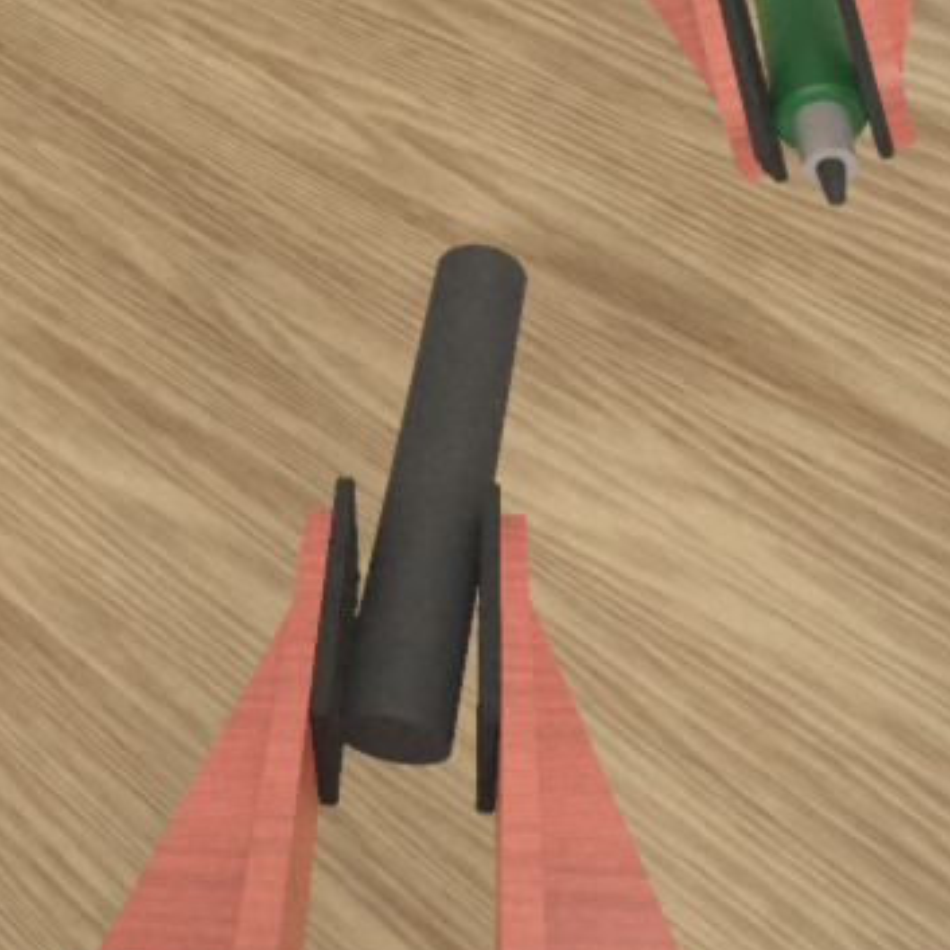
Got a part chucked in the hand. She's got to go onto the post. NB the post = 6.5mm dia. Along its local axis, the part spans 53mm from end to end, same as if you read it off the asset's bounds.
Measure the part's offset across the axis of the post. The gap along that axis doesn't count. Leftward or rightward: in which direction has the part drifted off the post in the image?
Leftward
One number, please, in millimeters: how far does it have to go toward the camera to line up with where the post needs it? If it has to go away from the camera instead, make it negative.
+10 mm
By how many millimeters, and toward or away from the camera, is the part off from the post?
10 mm away from the camera.
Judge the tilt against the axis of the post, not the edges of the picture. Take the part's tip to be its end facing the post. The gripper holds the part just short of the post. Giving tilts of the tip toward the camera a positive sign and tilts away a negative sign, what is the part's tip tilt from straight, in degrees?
+3°
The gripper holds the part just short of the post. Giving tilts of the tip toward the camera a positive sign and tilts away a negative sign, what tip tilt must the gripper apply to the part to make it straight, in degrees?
-3°
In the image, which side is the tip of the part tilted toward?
Right
